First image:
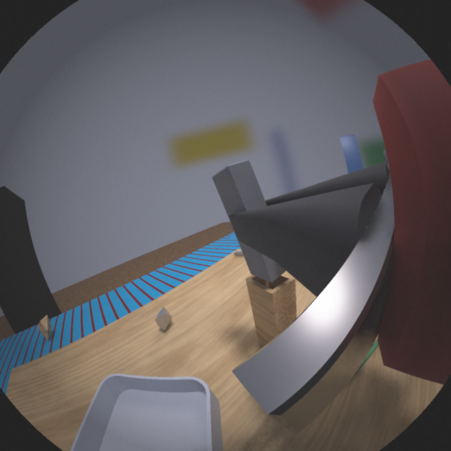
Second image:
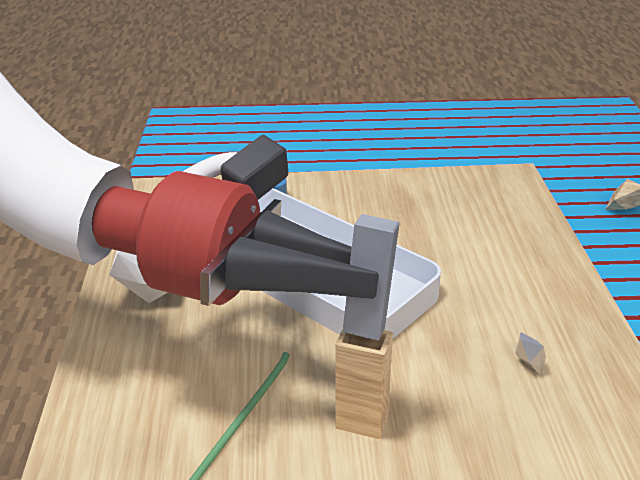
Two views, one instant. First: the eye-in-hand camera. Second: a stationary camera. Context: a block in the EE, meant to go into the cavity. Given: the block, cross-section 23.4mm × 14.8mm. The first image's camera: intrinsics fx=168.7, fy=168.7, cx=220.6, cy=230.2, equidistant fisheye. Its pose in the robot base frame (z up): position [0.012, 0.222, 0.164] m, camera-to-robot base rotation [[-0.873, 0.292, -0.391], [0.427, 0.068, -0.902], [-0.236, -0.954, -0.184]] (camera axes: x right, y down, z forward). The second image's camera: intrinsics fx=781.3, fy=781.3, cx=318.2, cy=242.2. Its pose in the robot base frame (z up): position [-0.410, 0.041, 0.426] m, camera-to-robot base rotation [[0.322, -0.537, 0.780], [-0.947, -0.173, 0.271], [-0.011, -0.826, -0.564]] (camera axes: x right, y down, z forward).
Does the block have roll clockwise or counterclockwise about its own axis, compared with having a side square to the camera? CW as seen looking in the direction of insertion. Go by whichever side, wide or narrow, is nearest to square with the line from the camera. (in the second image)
Clockwise
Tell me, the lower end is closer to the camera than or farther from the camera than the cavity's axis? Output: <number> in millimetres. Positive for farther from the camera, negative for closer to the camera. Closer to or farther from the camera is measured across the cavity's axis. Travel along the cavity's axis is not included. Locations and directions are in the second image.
1
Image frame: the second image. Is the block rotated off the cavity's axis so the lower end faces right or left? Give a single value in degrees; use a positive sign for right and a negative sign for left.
-5
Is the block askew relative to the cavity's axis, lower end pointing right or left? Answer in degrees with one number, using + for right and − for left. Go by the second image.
-5
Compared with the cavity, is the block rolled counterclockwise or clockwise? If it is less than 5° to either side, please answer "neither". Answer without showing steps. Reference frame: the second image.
neither
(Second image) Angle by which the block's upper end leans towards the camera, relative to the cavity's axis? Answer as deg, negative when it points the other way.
-7
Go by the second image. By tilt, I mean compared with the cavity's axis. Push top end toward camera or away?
toward
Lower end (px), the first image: (268, 273)
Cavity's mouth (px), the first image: (269, 278)
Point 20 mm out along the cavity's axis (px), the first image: (265, 253)
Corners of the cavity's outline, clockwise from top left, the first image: (250, 278), (266, 270), (289, 278), (272, 289)
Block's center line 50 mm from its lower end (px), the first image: (244, 206)
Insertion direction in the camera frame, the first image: [0.24, 0.95, 0.18]
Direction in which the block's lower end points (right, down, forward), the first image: [0.38, 0.90, 0.20]
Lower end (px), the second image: (363, 331)
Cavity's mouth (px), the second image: (364, 338)
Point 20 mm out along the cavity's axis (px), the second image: (365, 313)
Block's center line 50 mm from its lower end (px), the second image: (372, 260)
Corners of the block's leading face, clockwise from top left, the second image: (350, 321), (382, 329), (377, 340), (344, 332)
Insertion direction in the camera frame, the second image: [0.01, 0.83, 0.56]
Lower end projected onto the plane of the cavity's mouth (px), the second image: (363, 337)
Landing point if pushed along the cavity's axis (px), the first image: (269, 279)
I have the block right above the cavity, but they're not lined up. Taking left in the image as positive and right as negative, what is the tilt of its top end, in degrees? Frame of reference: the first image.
8°
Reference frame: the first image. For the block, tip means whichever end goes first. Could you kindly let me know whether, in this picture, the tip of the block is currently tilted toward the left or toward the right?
The tip is tilted toward the right.
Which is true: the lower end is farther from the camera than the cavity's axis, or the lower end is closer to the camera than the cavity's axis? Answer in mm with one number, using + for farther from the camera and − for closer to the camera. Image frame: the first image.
-1
